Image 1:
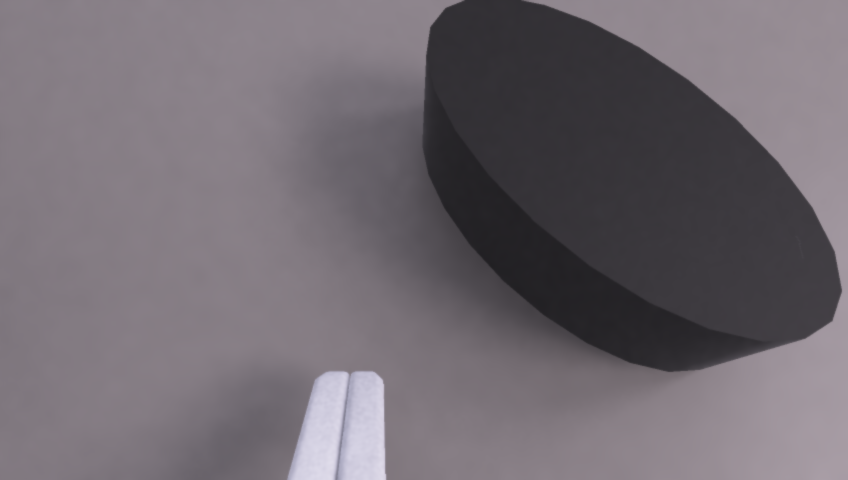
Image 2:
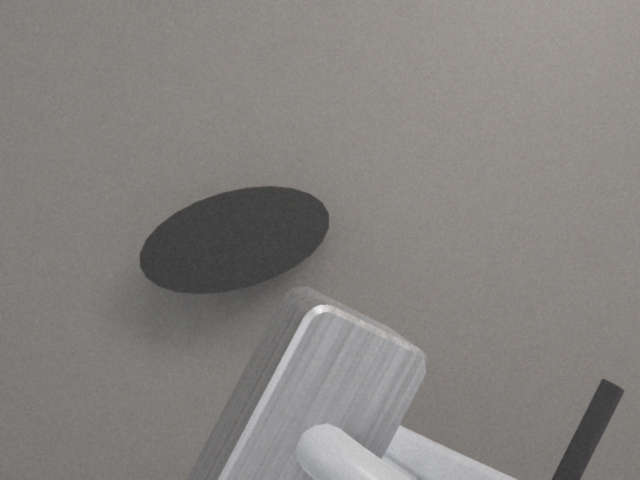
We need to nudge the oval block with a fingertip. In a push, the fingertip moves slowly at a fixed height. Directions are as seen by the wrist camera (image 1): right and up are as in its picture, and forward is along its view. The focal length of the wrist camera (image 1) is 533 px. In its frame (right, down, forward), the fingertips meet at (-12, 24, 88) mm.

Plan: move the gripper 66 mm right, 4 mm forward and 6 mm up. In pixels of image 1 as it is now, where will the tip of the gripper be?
(735, 344)

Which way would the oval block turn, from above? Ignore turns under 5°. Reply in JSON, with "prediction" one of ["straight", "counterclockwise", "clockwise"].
{"prediction": "counterclockwise"}
